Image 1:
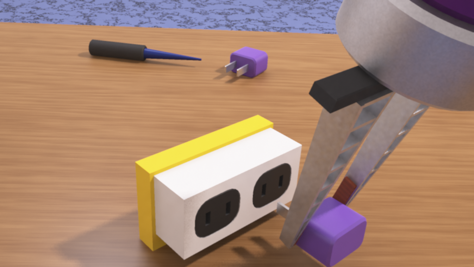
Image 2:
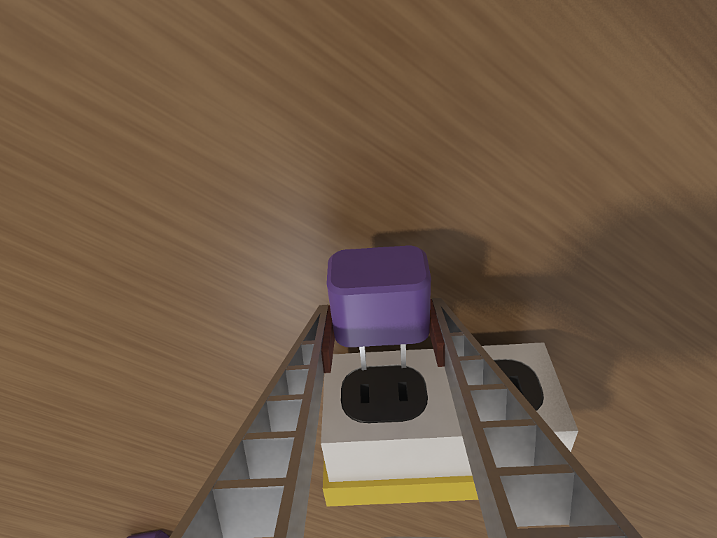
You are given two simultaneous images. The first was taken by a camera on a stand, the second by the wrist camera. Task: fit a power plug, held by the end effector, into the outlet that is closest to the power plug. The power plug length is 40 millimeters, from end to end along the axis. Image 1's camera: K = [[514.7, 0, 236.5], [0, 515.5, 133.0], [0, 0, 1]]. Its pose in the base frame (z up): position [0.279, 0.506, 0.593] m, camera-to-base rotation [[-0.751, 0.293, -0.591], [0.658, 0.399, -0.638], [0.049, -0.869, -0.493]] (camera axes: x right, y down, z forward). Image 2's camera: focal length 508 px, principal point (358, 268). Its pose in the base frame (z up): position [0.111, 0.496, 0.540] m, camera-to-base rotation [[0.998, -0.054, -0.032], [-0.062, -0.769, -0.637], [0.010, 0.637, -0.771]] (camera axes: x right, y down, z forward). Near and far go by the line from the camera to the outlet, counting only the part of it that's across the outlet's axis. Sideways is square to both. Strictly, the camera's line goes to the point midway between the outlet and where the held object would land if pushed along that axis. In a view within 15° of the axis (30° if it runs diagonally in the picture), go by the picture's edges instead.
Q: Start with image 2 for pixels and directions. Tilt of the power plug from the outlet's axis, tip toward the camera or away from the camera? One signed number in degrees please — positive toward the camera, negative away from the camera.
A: 0
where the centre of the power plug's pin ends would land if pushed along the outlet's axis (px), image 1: (271, 192)

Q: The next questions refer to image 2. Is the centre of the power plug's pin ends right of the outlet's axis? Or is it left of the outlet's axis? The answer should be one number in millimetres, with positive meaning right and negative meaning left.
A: +0.6
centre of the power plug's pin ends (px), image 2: (383, 362)
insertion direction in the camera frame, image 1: [-0.67, -0.40, 0.63]
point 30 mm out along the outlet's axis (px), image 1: (315, 214)
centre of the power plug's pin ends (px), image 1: (285, 201)
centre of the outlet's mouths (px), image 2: (383, 392)
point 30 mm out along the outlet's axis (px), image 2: (379, 329)
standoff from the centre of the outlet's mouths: 10.8 mm
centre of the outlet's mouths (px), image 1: (272, 185)
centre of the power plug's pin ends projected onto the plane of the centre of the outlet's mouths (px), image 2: (384, 382)
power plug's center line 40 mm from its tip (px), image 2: (377, 267)

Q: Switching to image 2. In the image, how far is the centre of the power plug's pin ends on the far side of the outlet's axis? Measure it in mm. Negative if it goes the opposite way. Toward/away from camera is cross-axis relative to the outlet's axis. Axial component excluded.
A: +3.9
